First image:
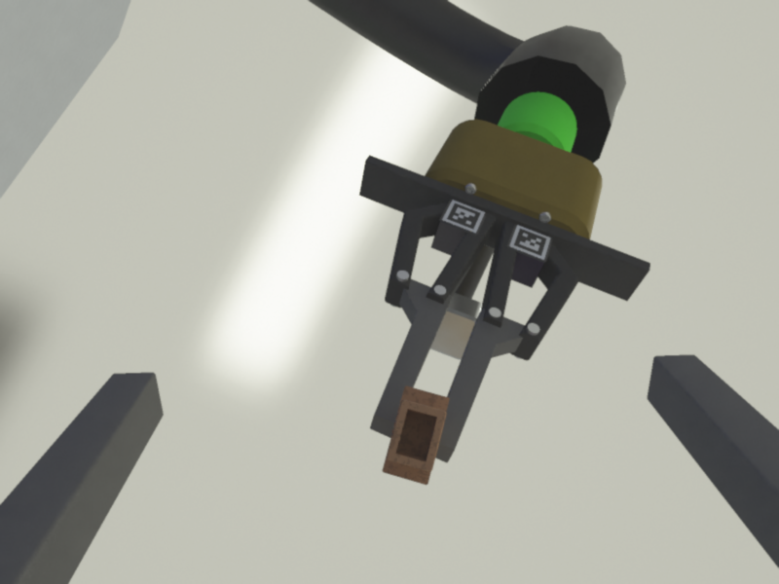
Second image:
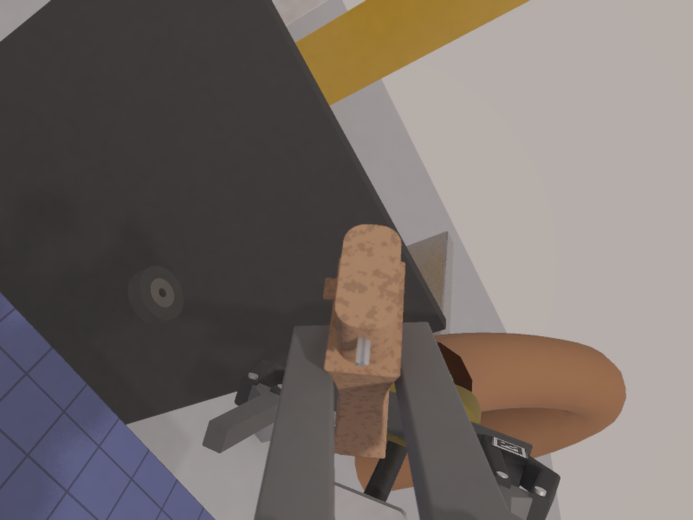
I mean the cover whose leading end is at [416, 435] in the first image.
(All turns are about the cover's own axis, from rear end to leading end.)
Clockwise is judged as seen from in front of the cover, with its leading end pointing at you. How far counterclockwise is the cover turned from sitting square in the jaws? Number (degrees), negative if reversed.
7.9
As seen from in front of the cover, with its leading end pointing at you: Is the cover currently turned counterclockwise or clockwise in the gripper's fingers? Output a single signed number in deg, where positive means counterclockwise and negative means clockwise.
7.9
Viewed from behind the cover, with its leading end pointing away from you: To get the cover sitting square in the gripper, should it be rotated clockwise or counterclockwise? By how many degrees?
counterclockwise, 7.9°
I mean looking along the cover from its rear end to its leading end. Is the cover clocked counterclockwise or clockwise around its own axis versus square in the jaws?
clockwise
